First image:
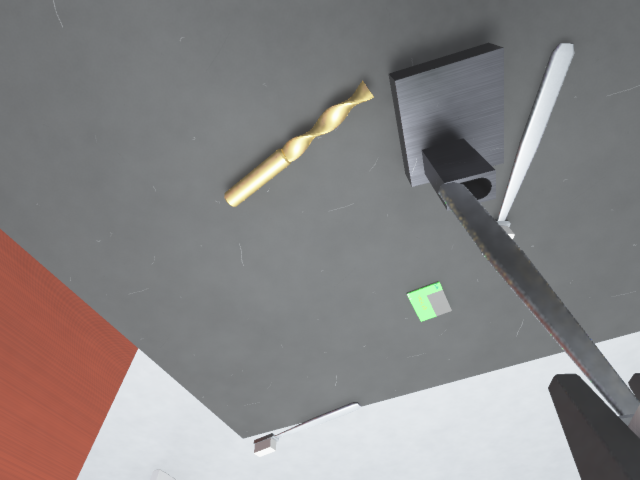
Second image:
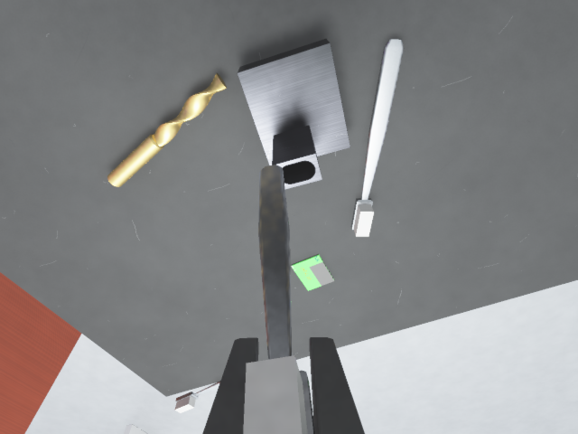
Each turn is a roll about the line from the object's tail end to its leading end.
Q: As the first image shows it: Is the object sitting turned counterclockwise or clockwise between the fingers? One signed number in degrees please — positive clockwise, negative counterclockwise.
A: -10

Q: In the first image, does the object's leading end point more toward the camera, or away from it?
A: away

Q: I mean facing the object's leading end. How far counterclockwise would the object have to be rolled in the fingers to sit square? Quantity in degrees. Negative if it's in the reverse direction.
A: +10

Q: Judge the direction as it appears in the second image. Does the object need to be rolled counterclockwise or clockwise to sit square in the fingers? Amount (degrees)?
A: clockwise, 10°

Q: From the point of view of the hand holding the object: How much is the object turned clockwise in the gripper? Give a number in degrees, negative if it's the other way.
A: -10
